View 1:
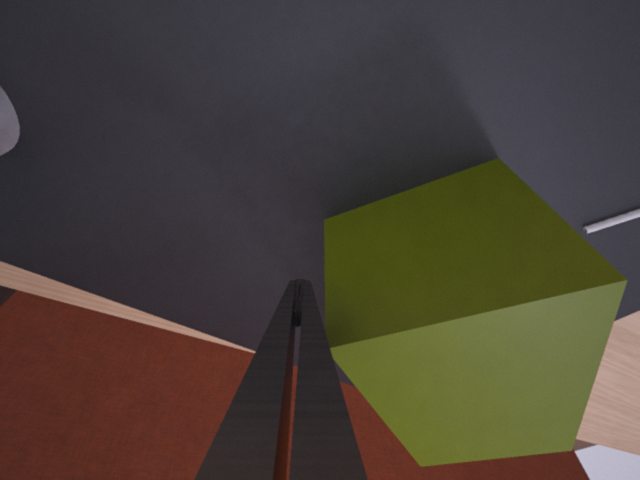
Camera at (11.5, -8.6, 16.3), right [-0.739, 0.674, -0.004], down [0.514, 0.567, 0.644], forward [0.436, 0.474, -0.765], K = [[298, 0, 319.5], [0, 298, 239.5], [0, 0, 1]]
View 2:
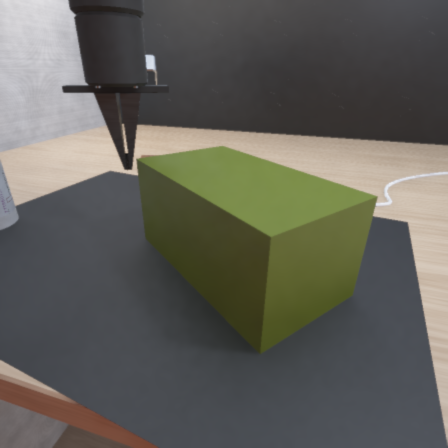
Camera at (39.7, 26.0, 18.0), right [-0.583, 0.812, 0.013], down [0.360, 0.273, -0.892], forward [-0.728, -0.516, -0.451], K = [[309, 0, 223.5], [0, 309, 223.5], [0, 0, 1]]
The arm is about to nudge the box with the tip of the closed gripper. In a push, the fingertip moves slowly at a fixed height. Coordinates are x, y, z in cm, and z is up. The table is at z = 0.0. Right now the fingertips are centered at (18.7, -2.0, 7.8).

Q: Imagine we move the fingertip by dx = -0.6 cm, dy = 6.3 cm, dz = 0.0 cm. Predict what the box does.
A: It slides along with almost no turn.
